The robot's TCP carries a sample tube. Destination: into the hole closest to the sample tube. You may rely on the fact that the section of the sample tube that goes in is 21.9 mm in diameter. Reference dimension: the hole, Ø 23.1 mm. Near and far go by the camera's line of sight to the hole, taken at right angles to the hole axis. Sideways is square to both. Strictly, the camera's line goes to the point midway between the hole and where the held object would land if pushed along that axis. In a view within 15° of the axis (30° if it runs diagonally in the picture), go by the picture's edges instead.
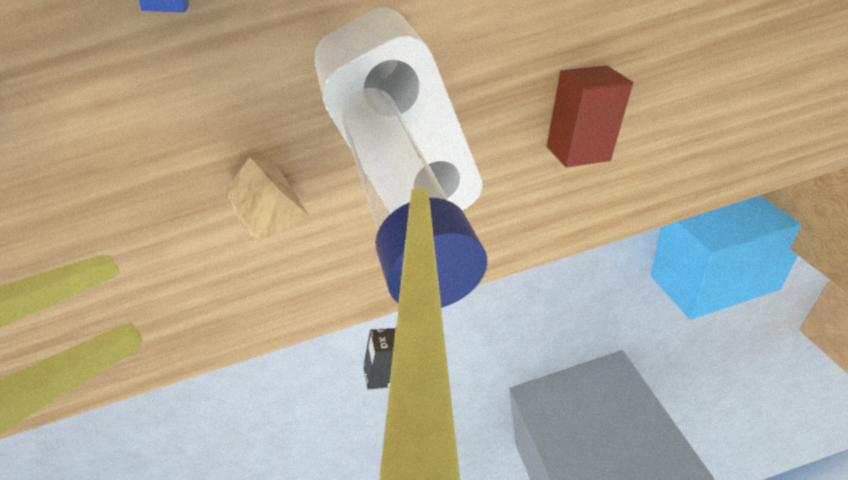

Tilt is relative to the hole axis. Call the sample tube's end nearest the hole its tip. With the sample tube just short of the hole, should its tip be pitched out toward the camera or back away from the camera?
Back away from the camera
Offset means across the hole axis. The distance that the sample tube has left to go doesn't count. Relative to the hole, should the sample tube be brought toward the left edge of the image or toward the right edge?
It should be brought toward the right edge.
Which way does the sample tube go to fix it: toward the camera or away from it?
Toward the camera, 1 mm.
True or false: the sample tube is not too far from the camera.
False
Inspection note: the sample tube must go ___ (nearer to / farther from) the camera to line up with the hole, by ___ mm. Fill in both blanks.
Nearer to, 1 mm
